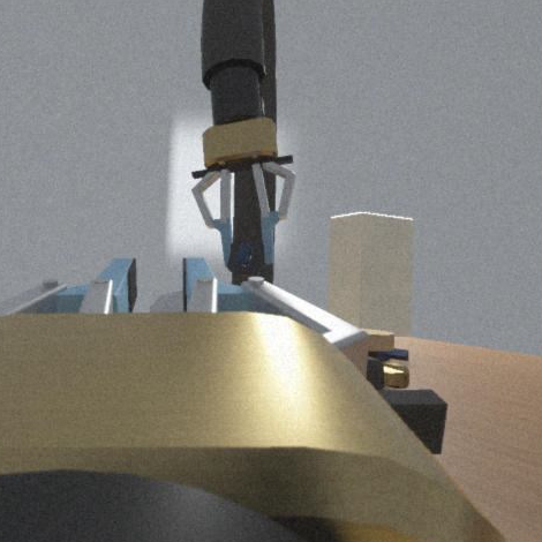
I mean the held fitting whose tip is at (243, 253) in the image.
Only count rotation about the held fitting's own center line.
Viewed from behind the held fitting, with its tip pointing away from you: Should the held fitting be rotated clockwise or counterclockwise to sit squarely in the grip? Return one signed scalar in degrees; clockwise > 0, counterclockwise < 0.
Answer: 17
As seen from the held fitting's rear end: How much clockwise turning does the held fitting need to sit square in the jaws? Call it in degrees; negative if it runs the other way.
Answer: 17
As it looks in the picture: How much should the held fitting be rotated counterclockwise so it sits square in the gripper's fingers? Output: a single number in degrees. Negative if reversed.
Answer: 17
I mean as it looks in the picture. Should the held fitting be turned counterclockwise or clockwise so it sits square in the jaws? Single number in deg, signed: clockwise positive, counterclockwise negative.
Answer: -17
